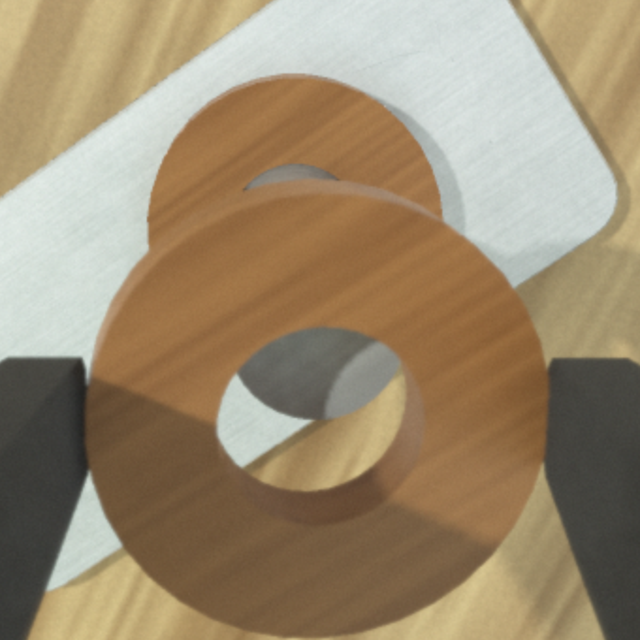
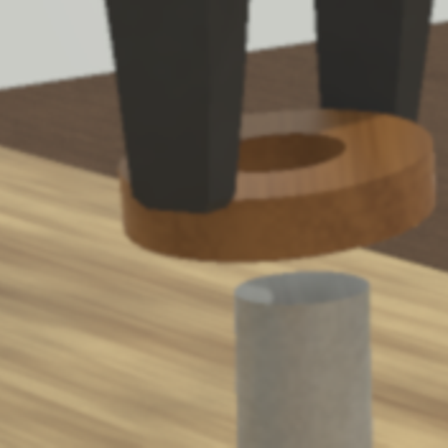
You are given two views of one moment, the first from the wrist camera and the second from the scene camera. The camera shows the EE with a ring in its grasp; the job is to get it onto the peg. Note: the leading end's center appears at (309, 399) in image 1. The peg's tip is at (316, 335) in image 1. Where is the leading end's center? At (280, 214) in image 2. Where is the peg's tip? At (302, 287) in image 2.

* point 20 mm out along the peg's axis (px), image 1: (329, 399)
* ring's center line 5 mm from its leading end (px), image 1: (316, 417)
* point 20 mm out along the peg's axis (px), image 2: (299, 131)
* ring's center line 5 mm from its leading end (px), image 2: (278, 176)
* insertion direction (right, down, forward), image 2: [0.01, 1.00, 0.06]
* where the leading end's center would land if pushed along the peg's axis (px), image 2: (282, 283)
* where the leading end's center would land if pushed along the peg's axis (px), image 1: (304, 371)
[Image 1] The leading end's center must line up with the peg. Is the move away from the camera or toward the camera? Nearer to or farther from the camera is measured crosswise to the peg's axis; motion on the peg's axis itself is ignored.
toward
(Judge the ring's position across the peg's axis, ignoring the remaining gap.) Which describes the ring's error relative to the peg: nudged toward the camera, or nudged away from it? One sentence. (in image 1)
It's nudged away from the camera.
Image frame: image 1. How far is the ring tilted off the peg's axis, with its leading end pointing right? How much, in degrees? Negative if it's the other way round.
-5
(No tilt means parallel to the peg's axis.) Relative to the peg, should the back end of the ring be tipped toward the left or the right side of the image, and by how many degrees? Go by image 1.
Toward the left side, 5 degrees
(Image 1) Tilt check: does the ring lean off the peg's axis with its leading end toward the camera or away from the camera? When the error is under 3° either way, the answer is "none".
none
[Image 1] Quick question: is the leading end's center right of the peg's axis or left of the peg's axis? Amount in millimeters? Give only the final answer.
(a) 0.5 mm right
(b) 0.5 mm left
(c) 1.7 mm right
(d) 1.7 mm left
d
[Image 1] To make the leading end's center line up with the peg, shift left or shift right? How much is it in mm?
1.7 mm right
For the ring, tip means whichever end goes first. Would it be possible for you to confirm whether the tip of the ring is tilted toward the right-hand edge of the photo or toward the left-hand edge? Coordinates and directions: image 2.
It is tilted toward the right-hand edge.
